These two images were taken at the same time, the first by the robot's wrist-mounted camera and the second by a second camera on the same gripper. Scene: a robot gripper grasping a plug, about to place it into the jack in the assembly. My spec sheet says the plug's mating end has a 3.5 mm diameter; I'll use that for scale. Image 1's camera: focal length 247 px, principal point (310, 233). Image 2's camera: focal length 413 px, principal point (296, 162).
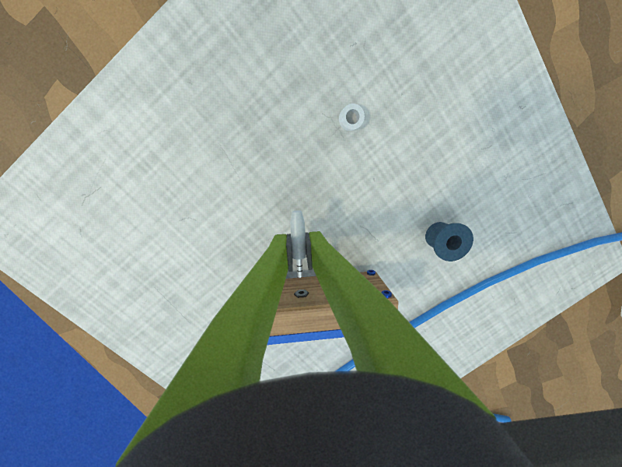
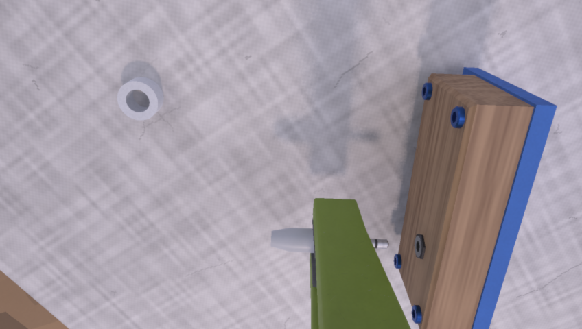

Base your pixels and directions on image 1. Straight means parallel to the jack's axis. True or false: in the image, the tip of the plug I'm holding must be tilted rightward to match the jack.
True

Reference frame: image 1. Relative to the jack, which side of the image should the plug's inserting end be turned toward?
Right
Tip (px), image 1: (300, 276)
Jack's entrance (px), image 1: (301, 292)
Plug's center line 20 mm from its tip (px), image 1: (298, 247)
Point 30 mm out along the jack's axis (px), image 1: (298, 249)
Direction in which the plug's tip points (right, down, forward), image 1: [0.03, 0.95, 0.30]
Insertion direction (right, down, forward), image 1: [0.06, 0.96, 0.28]
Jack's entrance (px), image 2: (417, 246)
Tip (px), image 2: (387, 244)
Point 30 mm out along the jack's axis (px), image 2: (336, 243)
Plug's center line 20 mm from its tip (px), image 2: (334, 241)
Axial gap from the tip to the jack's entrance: 1.10 cm
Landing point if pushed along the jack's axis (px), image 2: (417, 245)
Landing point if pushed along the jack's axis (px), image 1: (301, 292)
